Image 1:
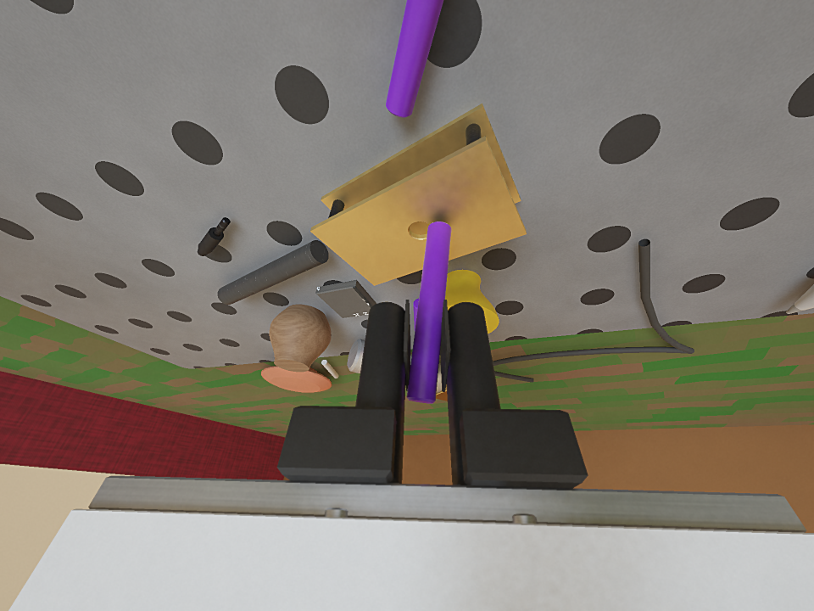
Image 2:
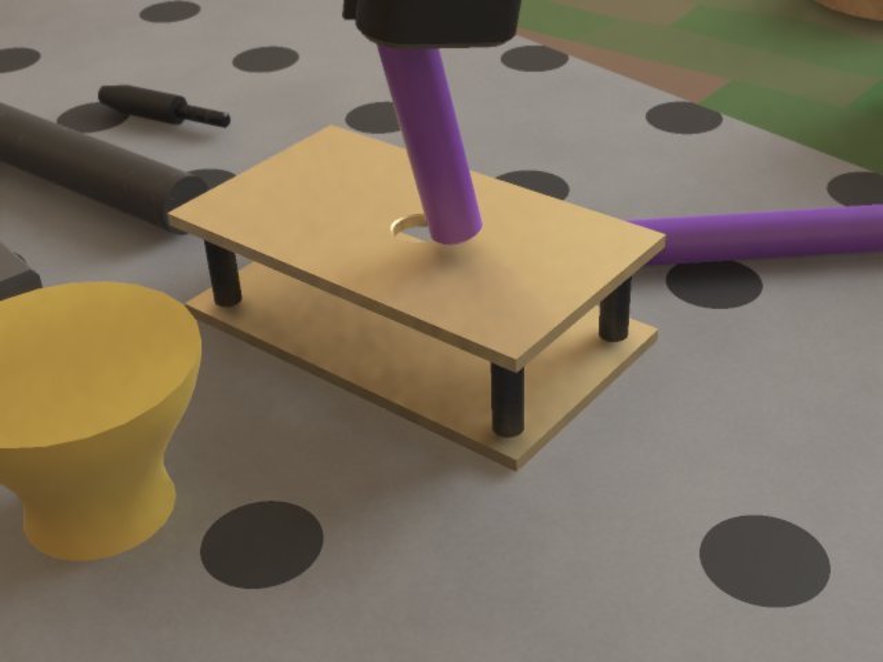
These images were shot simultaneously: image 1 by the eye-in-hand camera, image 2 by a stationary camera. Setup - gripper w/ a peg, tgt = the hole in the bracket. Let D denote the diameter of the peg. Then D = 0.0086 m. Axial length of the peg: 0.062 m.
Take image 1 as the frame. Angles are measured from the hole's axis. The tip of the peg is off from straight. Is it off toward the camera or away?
toward

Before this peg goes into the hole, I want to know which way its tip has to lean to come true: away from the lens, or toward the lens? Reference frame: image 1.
Away from the lens

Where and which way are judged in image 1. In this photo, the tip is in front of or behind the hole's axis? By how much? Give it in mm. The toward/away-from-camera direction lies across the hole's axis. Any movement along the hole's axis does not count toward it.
in front, 4.1 mm

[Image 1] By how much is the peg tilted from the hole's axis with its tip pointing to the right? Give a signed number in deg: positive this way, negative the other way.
3

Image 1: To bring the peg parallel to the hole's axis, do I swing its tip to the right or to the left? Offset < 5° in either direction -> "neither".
neither
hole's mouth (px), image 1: [420, 230]
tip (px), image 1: [439, 227]
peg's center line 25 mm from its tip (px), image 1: [433, 289]
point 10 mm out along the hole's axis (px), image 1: [418, 250]
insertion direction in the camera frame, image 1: [0.08, -0.85, 0.53]
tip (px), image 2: [457, 232]
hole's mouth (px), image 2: [419, 227]
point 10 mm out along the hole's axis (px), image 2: [416, 173]
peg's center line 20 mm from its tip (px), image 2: [427, 121]
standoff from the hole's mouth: 2.1 mm
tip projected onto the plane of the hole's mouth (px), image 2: [457, 243]
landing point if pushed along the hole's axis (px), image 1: [439, 223]
